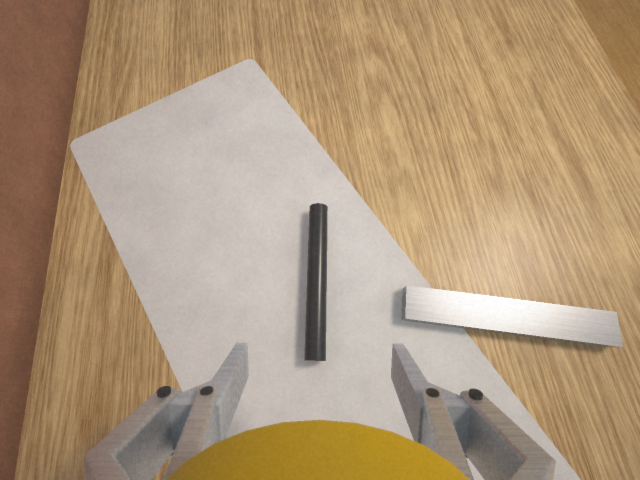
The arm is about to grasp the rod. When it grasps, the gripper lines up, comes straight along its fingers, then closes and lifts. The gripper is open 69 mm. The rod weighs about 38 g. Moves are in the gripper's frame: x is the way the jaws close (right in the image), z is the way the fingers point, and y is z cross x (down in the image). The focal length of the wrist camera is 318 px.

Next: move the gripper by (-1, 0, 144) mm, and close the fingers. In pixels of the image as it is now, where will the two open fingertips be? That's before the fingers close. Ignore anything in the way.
(282, 274) and (356, 274)

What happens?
It slips out of the fingers as they lift.

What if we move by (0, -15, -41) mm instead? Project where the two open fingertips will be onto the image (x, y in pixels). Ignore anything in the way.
(219, 386) and (419, 387)

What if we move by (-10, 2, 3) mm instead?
(228, 359) and (369, 360)

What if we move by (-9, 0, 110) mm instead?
(266, 286) and (350, 286)

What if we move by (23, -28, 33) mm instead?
(300, 283) and (422, 284)
